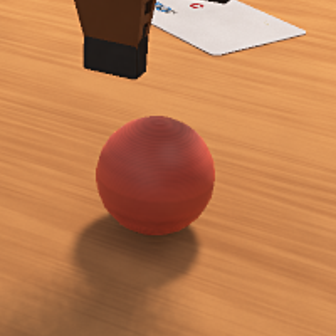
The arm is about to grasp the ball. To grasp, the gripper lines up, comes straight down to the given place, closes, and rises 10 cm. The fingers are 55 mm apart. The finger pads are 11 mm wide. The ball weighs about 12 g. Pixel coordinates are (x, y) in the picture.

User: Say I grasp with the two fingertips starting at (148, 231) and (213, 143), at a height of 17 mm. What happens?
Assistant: It's held firmly, and lifts cleanly.
